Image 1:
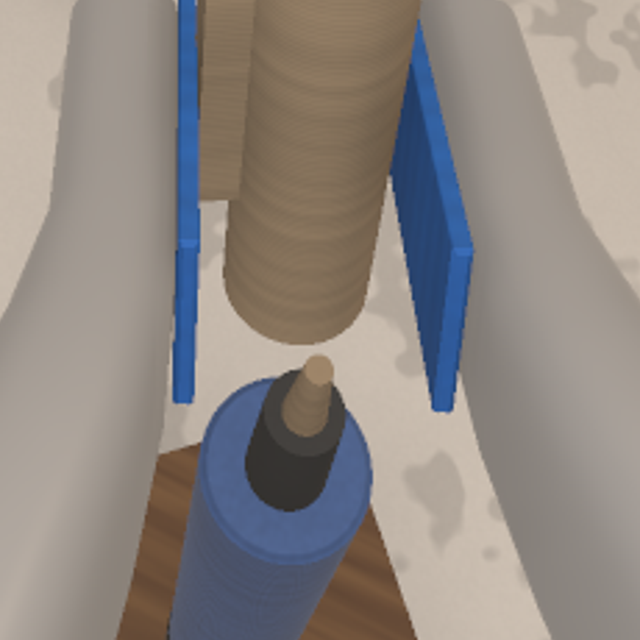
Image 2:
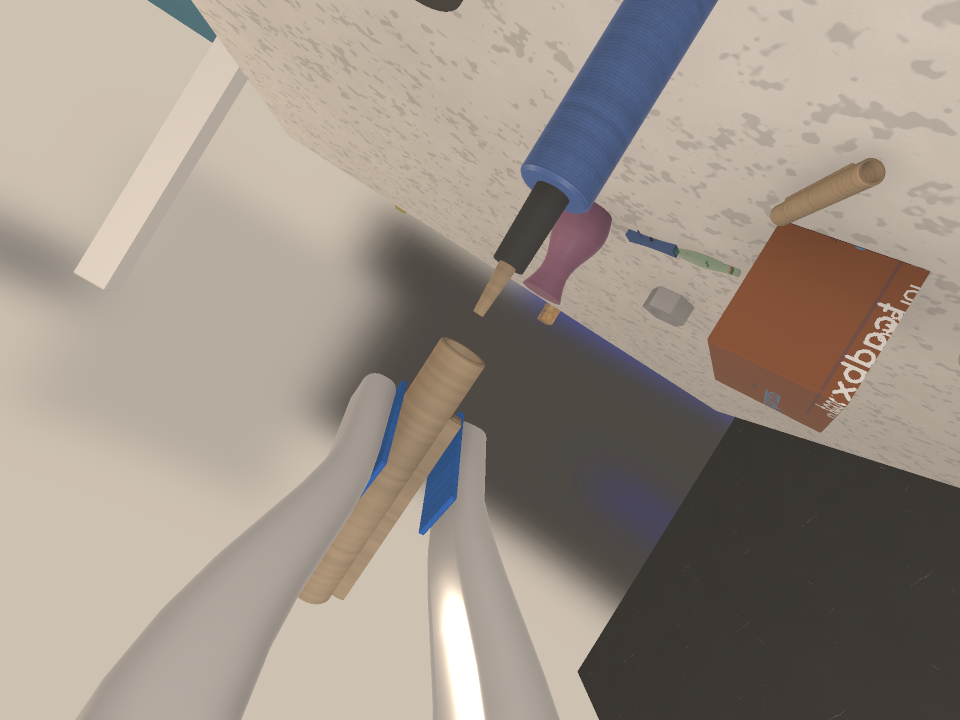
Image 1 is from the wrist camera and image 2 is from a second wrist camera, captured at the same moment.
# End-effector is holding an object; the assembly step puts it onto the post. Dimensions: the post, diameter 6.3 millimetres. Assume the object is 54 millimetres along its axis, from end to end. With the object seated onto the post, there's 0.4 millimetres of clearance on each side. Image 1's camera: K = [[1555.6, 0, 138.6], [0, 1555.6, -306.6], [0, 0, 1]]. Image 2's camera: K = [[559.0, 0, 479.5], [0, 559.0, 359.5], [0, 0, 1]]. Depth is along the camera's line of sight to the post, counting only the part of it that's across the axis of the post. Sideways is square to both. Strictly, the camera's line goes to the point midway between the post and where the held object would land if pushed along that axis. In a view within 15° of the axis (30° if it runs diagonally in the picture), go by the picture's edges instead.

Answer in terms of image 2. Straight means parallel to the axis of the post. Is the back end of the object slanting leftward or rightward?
It slants leftward.
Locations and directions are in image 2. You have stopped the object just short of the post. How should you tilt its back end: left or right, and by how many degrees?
Right, 2°
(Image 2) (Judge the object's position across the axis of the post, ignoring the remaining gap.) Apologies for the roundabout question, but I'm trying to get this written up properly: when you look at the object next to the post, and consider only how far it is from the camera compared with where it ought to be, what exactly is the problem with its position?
It's too far from the camera
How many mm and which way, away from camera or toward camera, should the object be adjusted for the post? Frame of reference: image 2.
3.7 mm toward the camera.
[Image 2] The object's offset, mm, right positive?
1.2 mm
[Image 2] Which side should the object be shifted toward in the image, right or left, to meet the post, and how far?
Left, 1.2 mm
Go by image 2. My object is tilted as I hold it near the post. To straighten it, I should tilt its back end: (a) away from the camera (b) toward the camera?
b
